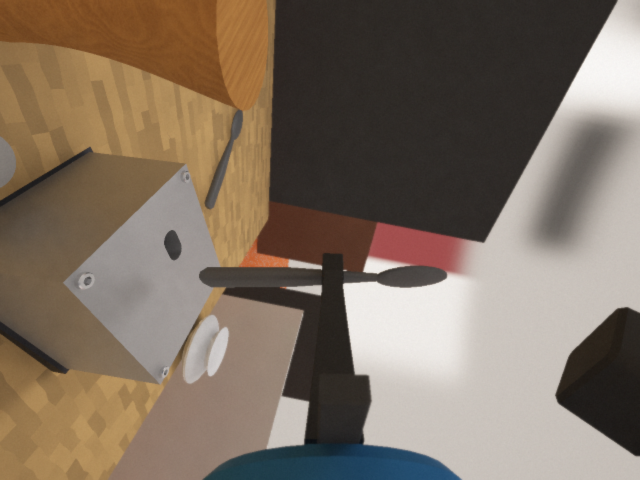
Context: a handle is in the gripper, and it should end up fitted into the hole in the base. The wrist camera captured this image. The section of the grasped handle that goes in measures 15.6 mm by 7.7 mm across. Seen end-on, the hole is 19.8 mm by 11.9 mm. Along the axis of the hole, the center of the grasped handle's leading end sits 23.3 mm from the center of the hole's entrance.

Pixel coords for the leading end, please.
[202, 277]
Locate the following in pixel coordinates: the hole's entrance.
[173, 245]
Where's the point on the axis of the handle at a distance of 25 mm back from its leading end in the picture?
[248, 277]
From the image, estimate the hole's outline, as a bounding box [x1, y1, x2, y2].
[164, 230, 181, 260]
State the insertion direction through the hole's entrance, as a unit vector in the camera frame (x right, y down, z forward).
[-0.99, -0.13, 0.06]
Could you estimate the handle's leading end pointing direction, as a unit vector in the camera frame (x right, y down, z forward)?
[-1.00, -0.01, -0.07]
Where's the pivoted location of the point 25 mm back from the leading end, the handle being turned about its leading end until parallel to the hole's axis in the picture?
[246, 283]
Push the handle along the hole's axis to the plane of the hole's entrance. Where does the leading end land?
[161, 271]
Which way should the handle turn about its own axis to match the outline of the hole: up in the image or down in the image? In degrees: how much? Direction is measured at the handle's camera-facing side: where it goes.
15° up
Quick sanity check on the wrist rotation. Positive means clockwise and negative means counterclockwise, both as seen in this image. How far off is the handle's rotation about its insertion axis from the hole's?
-15°
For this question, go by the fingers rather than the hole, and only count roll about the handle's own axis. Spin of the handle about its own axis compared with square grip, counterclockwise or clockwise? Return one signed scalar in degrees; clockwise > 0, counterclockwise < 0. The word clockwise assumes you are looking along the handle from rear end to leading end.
-19
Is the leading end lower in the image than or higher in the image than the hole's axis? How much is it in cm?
1.5 cm lower
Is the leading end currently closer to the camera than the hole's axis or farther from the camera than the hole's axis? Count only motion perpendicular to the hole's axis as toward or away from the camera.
closer
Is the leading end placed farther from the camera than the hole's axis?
no
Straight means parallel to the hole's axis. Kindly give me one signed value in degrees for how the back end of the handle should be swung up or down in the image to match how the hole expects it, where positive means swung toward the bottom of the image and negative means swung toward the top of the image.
+8°
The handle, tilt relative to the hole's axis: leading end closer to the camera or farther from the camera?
closer
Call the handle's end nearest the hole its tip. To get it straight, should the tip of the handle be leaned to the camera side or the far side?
Lean it 6° to the far side.
